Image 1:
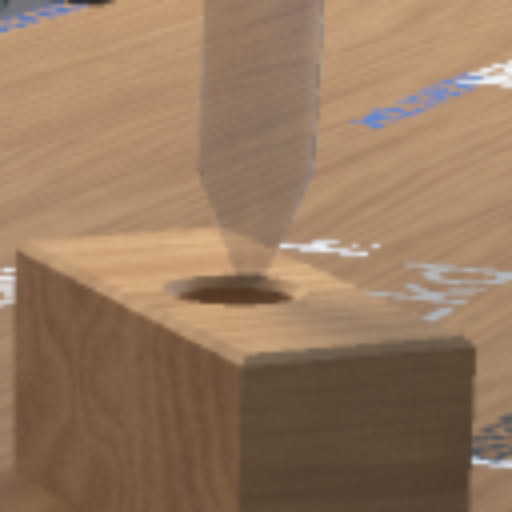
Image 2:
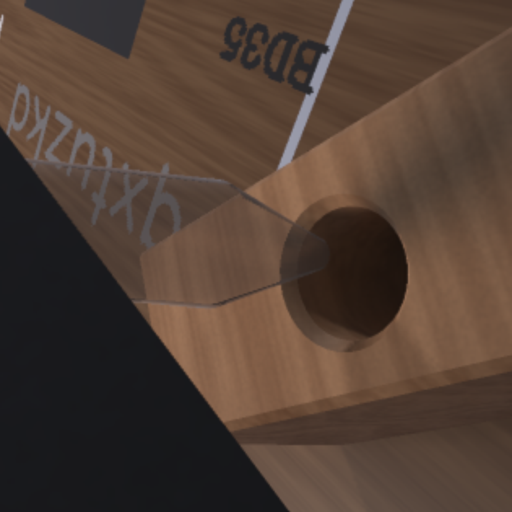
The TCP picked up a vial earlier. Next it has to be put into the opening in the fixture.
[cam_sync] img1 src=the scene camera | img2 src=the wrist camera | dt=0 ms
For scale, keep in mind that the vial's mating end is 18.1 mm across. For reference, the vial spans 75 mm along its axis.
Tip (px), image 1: (250, 276)
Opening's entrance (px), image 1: (235, 289)
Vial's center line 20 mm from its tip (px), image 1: (257, 142)
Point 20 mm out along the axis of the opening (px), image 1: (238, 157)
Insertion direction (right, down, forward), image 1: [-0.01, 0.94, 0.35]
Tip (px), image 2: (318, 254)
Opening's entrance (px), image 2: (338, 272)
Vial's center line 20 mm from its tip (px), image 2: (186, 241)
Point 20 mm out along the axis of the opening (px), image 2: (213, 264)
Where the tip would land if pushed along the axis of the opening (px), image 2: (328, 255)
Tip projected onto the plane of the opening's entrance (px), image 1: (249, 287)
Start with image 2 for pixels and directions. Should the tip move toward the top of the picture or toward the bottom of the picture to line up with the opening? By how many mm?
2.3 mm down
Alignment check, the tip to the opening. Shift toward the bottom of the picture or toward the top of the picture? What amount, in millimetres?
2.3 mm down
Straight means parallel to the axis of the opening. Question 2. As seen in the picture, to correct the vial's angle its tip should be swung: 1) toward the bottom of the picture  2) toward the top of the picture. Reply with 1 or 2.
2
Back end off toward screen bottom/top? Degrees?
Toward screen top, 2°
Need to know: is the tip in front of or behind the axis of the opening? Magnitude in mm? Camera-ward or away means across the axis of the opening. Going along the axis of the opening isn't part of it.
1.8 mm behind
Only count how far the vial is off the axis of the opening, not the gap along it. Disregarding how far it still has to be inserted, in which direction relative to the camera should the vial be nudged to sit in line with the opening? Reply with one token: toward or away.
toward
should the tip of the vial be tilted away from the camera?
yes
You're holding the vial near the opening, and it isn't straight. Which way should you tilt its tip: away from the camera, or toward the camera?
away
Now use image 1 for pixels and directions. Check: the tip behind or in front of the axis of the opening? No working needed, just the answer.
Behind
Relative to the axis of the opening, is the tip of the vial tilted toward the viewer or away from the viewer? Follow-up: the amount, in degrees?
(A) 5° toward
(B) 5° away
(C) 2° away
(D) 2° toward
A
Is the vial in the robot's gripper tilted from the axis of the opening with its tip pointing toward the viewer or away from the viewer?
Toward
